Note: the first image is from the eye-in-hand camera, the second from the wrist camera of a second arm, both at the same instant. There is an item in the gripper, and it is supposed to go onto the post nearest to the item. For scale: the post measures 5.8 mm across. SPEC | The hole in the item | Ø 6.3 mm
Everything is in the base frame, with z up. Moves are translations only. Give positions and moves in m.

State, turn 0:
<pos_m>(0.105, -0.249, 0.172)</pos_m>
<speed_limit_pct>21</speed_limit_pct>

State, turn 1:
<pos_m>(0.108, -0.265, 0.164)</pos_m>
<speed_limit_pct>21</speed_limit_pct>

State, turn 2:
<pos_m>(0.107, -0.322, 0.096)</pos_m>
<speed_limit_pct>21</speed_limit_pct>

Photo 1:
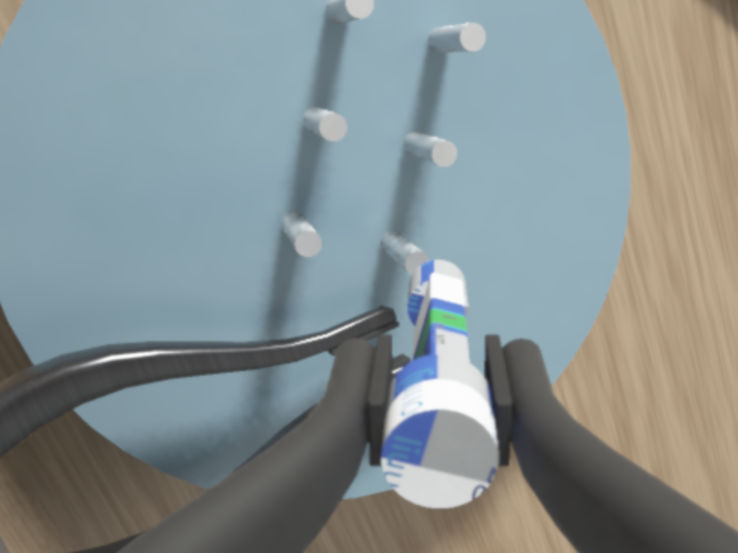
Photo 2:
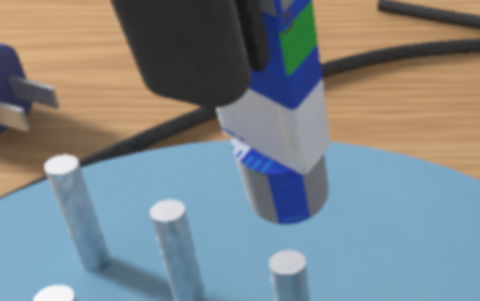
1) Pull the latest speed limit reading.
21%
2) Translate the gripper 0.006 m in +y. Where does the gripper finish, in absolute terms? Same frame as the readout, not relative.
(0.107, -0.316, 0.096)
